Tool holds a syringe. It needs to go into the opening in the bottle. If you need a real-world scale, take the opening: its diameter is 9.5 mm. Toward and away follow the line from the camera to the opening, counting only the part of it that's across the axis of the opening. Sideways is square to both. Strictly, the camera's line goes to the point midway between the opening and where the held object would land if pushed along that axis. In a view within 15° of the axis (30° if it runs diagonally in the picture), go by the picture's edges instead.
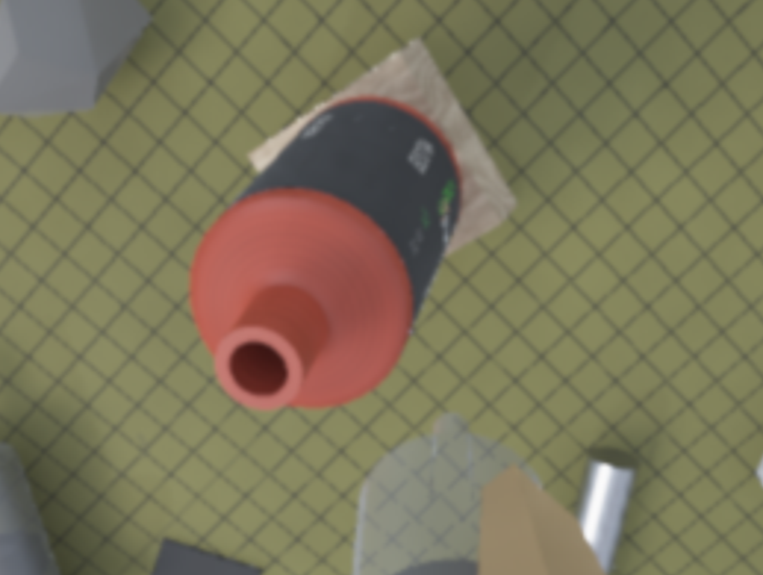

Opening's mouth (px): (258, 369)
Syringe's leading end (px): (451, 426)
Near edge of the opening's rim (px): (268, 344)
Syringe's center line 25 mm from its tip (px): (452, 536)
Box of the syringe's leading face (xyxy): [434, 412, 468, 440]
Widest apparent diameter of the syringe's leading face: 34 px
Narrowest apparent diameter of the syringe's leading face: 28 px
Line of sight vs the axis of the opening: 30.5°
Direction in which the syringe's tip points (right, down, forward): [-0.01, -0.64, 0.77]
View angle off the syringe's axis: 33.1°
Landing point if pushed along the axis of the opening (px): (464, 384)
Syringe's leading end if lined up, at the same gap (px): (232, 410)
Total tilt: 10.0°
